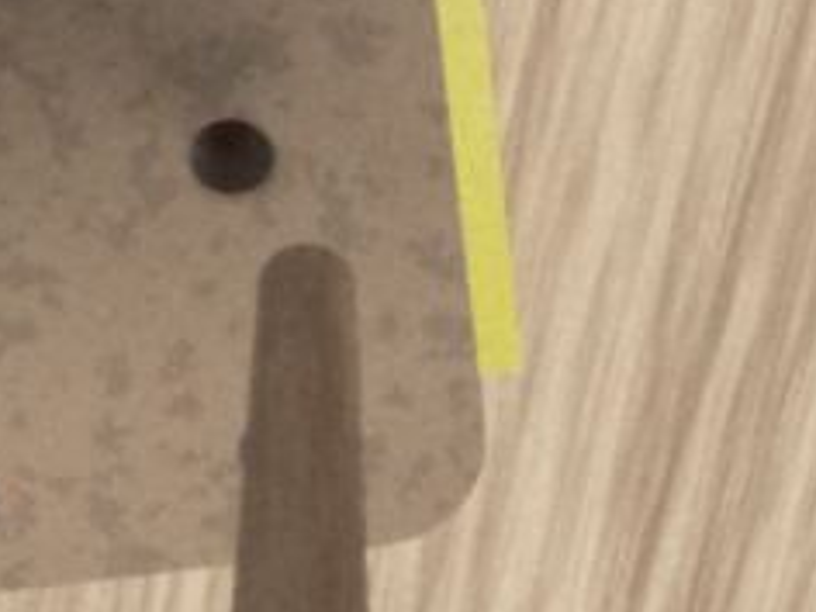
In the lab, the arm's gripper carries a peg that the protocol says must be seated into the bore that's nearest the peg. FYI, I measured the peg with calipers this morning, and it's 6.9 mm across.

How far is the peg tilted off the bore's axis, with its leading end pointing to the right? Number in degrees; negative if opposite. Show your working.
Leading end at (307, 286)
20 mm back along its center line: (301, 530)
If it were straight, that would be at (309, 527)
The difference has a component of 7.9 px to the left
At about 18.59 px/mm, that's 7.9 / 18.59 = 0.4 mm
Its rear end leans asin(0.4 / 20) = 1° that way, so its leading end points to the right
=> 1
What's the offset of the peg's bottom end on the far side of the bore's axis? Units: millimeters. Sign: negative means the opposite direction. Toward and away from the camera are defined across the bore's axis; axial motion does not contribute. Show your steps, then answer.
Leading end at (307, 286), bore at (230, 160)
Gap along the axis ≈ 21.5 mm
Pushed straight in, it lands at (305, 126)
Its miss has a component of 36.3 px nearer to the camera
Scale that way ≈ 10.38 px/mm
Offset = 36.3 / 10.38 = 3.5 mm
=> -3.5
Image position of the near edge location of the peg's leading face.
(309, 243)
